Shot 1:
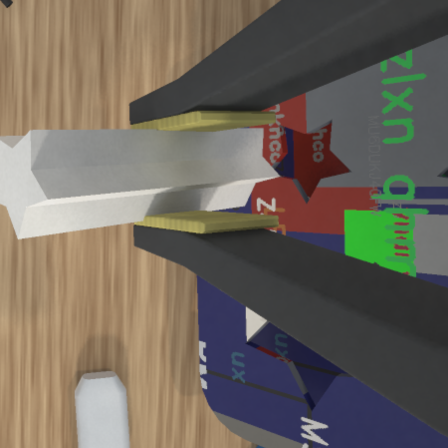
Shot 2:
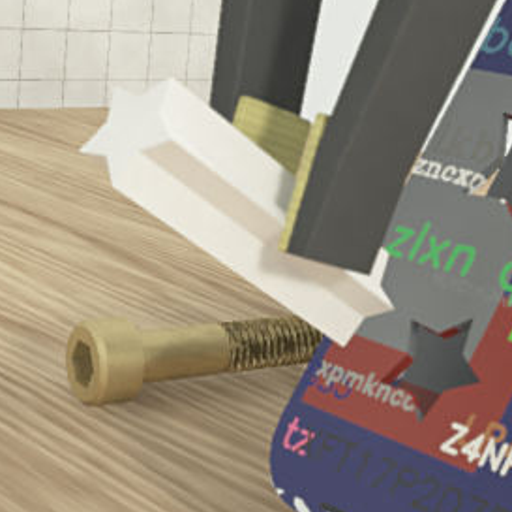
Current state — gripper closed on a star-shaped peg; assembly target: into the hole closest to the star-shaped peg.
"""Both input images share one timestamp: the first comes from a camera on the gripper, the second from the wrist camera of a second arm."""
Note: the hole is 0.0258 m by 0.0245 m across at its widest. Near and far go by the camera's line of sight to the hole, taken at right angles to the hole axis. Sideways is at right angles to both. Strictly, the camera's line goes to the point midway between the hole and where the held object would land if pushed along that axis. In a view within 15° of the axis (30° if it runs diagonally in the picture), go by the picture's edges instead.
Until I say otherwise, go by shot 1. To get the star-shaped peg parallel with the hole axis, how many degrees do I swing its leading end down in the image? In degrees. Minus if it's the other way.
+1

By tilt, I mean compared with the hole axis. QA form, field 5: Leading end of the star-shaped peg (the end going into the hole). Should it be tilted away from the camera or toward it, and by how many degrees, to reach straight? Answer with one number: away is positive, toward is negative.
3°

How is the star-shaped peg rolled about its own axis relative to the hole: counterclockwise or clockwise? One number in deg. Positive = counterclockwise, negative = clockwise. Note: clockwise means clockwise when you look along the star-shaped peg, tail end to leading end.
0

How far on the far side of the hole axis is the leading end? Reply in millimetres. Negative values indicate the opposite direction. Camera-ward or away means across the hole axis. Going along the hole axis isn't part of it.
0.0
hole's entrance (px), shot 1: (305, 158)
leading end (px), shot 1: (242, 164)
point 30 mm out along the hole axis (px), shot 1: (250, 160)
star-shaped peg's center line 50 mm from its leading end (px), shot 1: (96, 174)
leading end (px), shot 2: (354, 295)
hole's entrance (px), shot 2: (432, 364)
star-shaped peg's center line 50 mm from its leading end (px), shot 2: (202, 182)
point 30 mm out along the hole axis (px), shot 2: (360, 302)
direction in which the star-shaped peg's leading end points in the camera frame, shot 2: [0.52, 0.47, 0.71]
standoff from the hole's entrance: 33.7 mm
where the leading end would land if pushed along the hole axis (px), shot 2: (435, 365)
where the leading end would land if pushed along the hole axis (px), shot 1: (305, 161)
